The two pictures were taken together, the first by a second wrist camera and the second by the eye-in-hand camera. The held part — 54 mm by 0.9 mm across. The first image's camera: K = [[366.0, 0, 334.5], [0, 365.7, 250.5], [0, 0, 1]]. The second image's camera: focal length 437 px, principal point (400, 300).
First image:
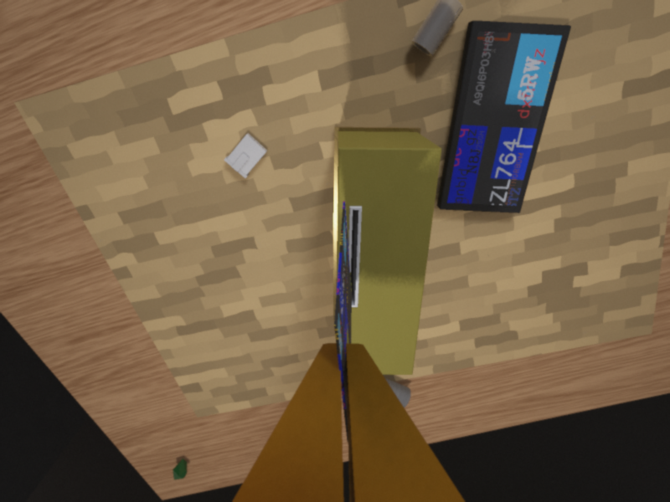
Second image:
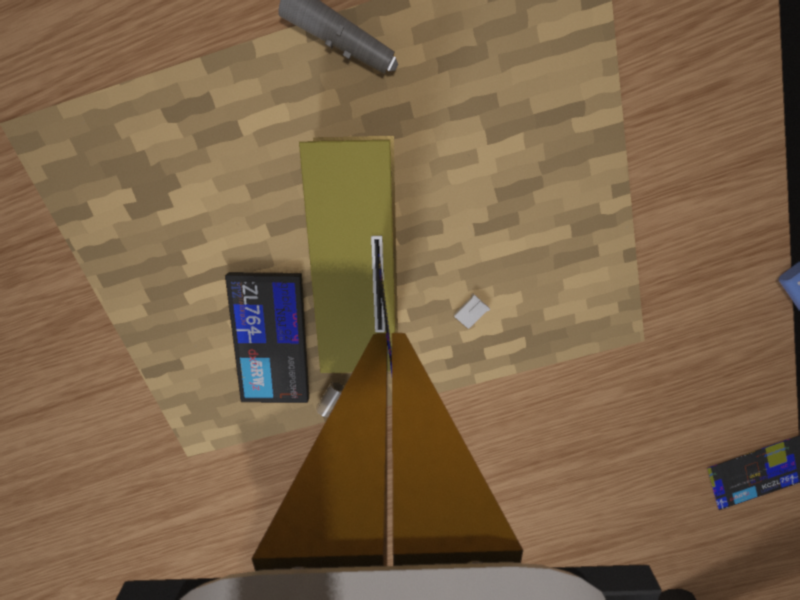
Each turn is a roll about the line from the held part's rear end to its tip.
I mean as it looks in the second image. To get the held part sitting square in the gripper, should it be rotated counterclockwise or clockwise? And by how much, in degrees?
clockwise, 5.2°
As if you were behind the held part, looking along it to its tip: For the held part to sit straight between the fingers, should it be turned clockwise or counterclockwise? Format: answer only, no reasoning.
clockwise
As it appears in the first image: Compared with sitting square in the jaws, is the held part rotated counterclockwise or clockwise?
counterclockwise
